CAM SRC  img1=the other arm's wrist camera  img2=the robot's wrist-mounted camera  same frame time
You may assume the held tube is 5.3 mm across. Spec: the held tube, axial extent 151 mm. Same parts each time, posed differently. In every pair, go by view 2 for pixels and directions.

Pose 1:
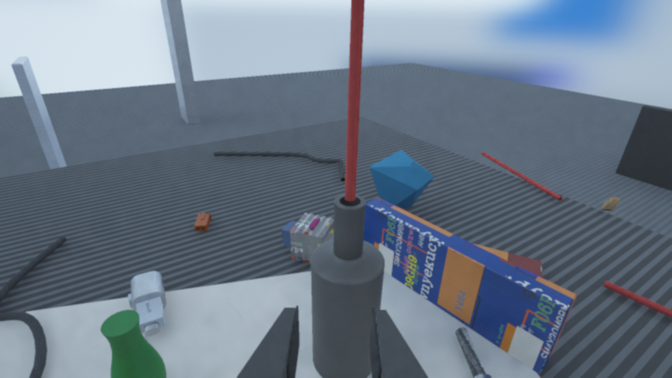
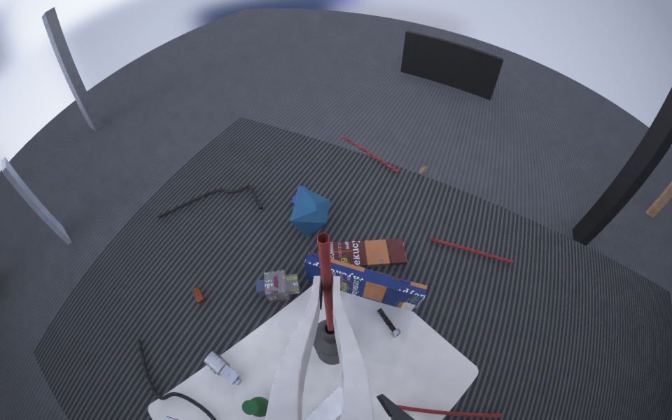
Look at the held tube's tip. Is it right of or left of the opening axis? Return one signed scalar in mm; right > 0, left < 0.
0
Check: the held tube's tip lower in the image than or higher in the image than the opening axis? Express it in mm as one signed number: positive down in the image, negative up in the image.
0

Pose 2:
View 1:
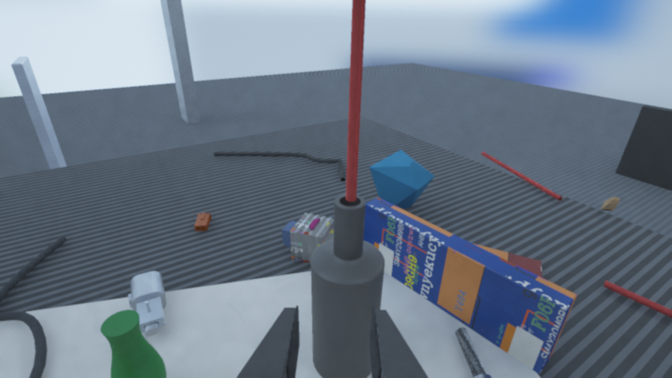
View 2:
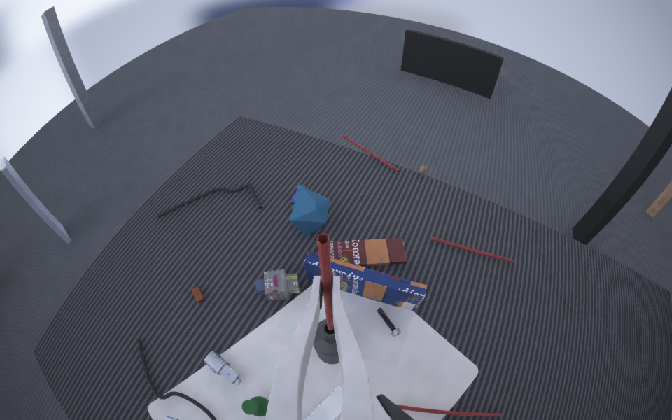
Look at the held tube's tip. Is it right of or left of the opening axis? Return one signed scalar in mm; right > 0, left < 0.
0
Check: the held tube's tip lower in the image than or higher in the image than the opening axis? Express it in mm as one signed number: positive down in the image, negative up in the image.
-1
